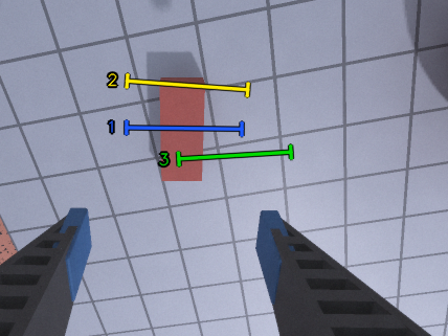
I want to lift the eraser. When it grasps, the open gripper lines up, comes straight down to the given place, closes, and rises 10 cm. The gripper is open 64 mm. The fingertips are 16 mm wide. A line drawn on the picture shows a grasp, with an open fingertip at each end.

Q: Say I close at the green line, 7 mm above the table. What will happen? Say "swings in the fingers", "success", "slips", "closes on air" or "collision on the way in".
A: collision on the way in
